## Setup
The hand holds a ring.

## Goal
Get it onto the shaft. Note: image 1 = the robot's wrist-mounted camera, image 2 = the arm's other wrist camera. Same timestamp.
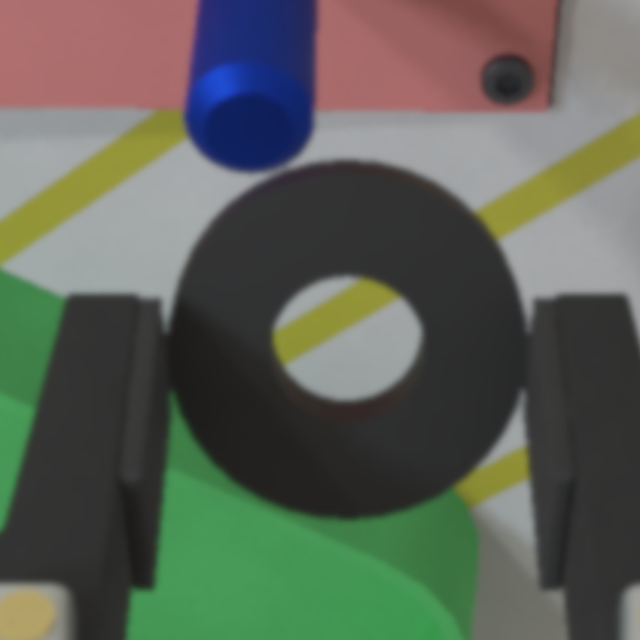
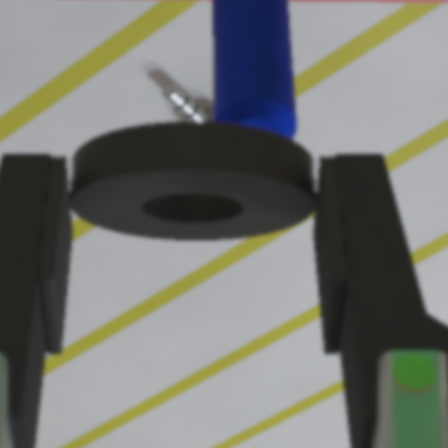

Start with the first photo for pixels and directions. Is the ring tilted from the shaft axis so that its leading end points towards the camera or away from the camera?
away
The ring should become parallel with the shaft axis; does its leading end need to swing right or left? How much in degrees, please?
left, 0.4°
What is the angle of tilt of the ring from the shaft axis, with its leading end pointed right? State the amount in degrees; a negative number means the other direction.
0.4
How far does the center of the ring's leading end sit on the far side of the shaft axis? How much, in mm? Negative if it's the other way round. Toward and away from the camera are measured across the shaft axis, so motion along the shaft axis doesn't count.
11.4
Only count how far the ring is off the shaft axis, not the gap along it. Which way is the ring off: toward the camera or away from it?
Away from the camera, 11.4 mm.
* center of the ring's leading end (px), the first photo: [346, 329]
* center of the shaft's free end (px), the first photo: [248, 131]
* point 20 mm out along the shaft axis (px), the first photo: [239, 259]
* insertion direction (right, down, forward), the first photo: [0.00, -0.59, 0.81]
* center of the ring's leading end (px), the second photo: [193, 162]
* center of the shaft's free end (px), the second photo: [255, 137]
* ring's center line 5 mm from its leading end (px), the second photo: [192, 199]
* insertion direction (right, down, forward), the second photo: [0.00, -0.74, 0.67]
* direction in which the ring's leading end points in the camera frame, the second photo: [0.01, -0.93, 0.36]
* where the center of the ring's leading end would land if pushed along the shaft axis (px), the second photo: [193, 81]
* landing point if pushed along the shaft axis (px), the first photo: [346, 234]
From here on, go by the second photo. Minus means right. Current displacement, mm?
8.7 mm
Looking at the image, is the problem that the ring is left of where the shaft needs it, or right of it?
It's left of it.
